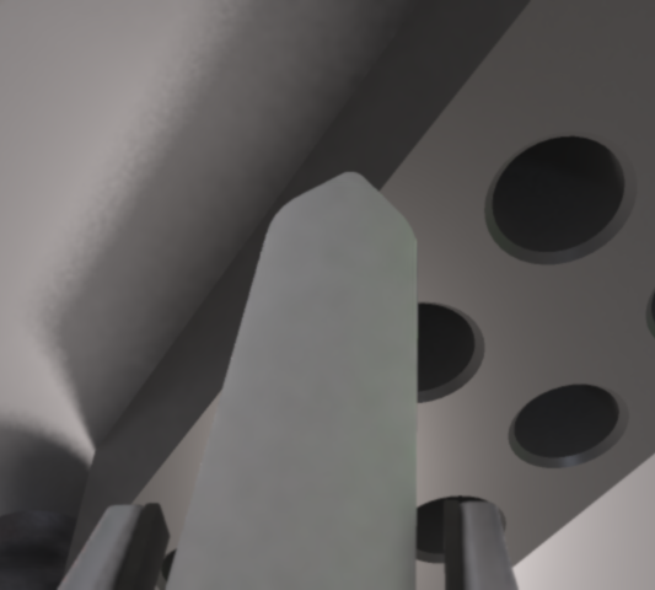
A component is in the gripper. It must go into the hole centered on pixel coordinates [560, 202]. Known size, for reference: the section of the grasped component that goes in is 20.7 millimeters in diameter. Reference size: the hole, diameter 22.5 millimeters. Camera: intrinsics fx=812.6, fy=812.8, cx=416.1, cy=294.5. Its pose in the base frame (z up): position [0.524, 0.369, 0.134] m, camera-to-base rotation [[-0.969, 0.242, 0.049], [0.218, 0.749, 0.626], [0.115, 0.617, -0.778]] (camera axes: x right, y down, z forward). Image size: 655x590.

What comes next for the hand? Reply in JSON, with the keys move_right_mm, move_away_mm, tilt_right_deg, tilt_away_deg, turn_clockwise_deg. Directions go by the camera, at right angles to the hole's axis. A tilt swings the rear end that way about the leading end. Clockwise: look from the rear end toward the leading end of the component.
{"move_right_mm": 31.2, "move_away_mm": 16.0, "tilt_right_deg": 6, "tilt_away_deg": 4, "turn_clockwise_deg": 0}

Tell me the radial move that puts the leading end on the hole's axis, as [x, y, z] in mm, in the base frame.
[-32.1, 14.1, 0.0]

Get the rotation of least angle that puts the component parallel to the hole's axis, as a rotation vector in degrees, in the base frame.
[-3, -6, 0]

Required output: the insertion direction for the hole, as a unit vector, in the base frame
[0.00, 0.00, -1.00]

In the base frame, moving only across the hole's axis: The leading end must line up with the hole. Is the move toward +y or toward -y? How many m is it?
0.0141 m +y

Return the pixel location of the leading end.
(351, 186)

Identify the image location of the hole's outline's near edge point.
(549, 144)

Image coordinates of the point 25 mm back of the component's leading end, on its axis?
(337, 281)

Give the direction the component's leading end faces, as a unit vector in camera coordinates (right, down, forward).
[0.01, -0.60, 0.80]

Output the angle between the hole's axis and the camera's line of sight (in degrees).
36

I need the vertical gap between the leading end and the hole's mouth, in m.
0.0024

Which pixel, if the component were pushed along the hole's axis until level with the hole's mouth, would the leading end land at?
(350, 178)

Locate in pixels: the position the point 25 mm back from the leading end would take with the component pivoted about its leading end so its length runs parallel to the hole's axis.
(361, 285)
